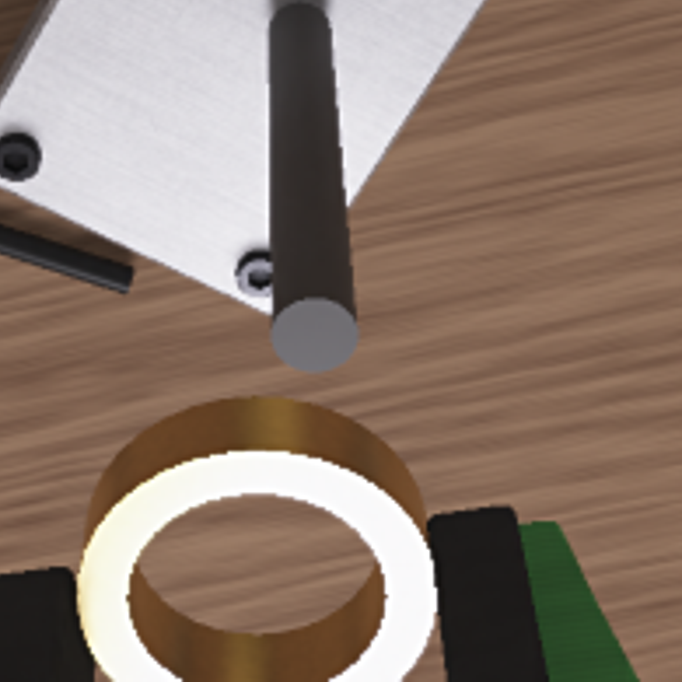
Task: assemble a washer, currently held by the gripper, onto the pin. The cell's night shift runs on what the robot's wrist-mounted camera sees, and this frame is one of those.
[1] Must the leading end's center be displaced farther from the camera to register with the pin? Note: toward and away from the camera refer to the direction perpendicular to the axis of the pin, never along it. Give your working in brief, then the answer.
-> Leading end at (256, 535), pin at (314, 335)
Gap along the axis ≈ 25.1 mm
Pushed straight on, it lands at (257, 321)
Its miss has a component of 15.6 px closer to the camera
Scale that way ≈ 10.29 px/mm
Offset = 15.6 / 10.29 = 1.5 mm
Answer: Yes
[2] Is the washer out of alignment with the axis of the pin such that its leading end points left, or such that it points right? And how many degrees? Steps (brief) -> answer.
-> Leading end at (256, 535)
10 mm back along its center line: (257, 646)
If it were straight, that would be at (256, 646)
The difference has a component of 0.7 px right
At about 15.66 px/mm, that's 0.7 / 15.66 = 0.0 mm
Its tail end leans asin(0.0 / 10) = 0° that way
Answer: 0°
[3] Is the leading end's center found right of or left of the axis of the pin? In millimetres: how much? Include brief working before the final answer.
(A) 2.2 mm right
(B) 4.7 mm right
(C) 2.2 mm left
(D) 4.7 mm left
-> Leading end at (256, 535), pin at (314, 335)
Gap along the axis ≈ 25.1 mm
Pushed straight on, it lands at (257, 321)
Its miss has a component of 57.4 px left
Scale that way ≈ 12.12 px/mm
Offset = 57.4 / 12.12 = 4.7 mm
Answer: D
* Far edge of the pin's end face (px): (315, 372)
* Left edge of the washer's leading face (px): (85, 540)
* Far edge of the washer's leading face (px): (261, 669)
